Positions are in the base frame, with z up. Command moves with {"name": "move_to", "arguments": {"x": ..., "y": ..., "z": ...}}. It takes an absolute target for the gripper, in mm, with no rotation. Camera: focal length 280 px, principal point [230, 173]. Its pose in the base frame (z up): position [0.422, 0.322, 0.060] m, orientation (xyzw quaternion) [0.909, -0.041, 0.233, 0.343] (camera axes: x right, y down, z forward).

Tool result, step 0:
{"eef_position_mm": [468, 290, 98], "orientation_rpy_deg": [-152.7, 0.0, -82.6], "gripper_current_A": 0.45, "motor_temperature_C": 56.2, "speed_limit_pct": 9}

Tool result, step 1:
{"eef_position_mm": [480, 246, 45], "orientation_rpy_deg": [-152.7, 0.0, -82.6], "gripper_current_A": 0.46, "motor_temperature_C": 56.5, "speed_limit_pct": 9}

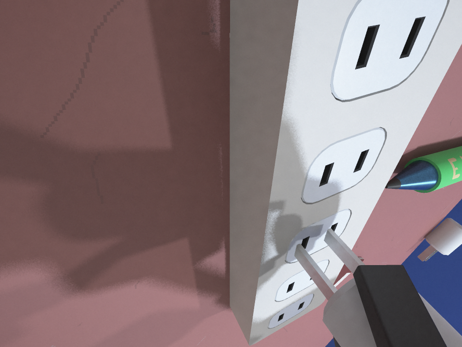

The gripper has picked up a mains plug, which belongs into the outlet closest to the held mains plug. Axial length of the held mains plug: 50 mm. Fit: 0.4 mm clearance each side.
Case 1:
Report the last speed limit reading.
9%

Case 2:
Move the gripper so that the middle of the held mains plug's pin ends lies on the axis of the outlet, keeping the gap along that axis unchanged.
{"name": "move_to", "arguments": {"x": 486, "y": 243, "z": 45}}

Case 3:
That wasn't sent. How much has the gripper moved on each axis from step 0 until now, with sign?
[12, -44, -53]
